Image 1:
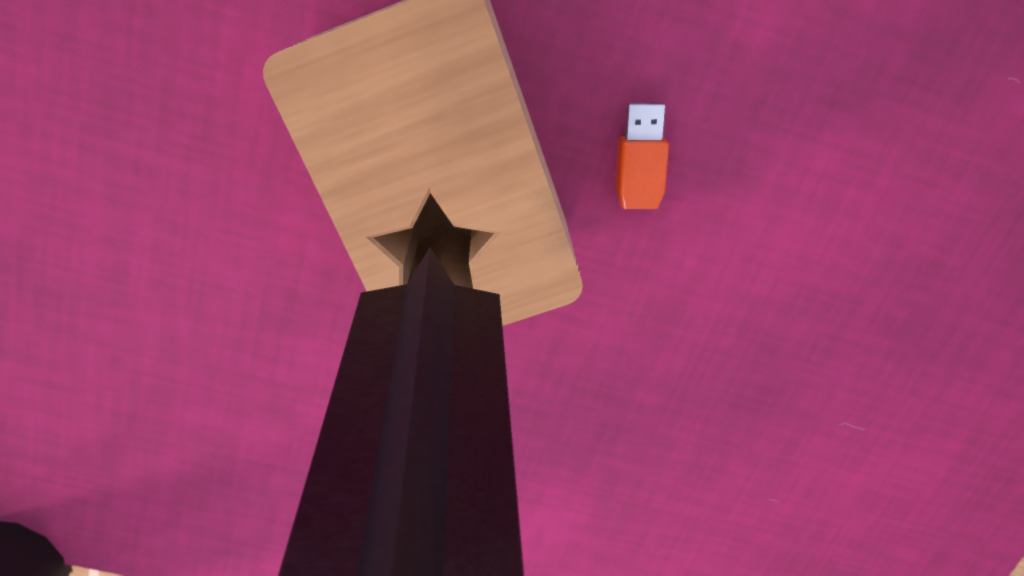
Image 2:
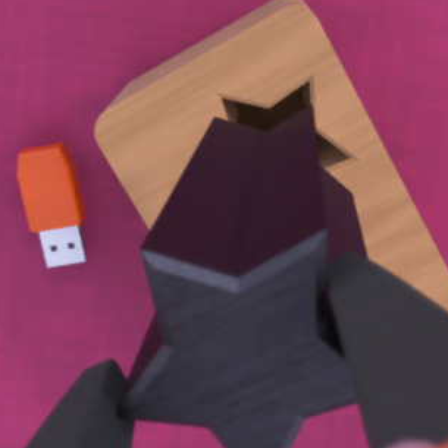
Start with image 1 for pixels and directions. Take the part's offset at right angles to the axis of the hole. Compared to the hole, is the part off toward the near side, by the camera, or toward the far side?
Toward the far side, 0.6 mm.
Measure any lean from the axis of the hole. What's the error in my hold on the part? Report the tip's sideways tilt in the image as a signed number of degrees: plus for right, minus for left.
-2°
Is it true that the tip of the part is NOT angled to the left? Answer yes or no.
no
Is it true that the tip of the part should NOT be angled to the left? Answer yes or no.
yes
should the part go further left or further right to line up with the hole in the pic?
further left
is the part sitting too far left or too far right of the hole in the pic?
too far right
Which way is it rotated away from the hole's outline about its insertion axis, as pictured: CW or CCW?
CW
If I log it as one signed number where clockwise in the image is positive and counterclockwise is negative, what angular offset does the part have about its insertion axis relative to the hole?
4°
